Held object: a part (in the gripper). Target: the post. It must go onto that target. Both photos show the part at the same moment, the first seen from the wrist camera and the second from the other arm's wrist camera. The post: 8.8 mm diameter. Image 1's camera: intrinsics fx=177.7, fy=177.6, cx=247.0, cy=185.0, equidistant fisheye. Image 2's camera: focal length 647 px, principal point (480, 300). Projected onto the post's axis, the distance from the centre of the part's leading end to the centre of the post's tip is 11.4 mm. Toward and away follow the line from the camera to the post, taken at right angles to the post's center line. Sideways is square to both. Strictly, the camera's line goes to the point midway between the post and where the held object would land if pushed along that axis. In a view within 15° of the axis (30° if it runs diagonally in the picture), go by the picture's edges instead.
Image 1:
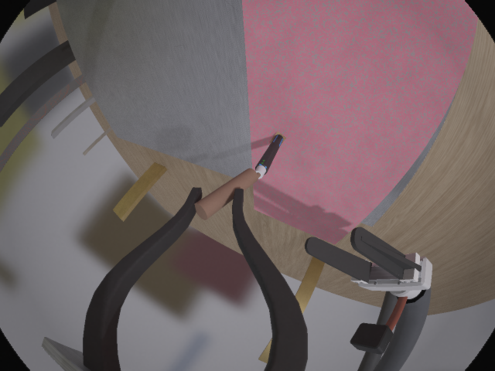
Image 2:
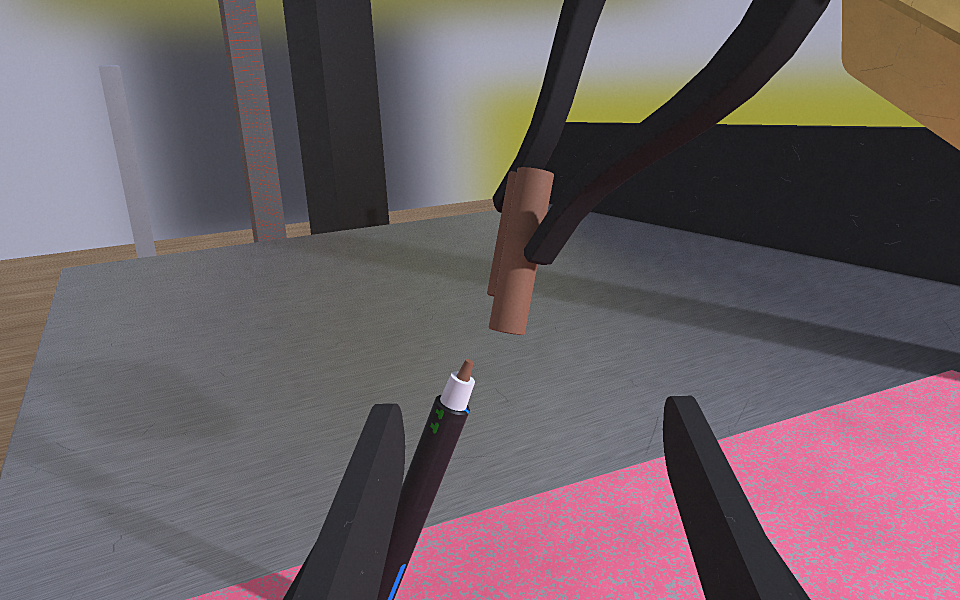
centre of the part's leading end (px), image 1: (251, 175)
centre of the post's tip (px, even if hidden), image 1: (256, 178)
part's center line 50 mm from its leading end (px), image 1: (201, 211)
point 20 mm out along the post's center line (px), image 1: (248, 191)
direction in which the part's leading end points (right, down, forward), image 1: [0.60, -0.45, 0.66]
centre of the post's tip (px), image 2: (469, 361)
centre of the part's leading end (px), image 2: (506, 331)
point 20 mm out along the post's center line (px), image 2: (492, 303)
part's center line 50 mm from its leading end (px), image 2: (535, 173)
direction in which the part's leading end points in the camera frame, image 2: [-0.18, 0.98, 0.04]
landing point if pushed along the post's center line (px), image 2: (493, 363)
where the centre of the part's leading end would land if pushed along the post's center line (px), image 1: (256, 168)

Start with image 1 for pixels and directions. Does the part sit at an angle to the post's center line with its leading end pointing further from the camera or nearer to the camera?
nearer

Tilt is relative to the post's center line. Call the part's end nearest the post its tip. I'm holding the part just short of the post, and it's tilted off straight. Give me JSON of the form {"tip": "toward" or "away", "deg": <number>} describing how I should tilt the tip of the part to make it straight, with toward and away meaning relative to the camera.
{"tip": "away", "deg": 8}

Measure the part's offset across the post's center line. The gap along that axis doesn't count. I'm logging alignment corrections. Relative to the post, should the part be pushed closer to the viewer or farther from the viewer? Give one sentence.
It should be pushed farther from the viewer.

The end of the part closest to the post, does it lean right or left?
It leans right.

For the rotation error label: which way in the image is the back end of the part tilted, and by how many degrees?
Left, 16°

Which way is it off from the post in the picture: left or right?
Left

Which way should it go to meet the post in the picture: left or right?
Right

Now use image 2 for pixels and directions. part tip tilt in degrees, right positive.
11

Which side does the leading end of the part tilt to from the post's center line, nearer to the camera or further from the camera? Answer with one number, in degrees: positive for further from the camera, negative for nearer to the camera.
-14

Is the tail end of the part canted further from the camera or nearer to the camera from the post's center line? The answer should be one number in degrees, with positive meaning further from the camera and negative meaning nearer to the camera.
14
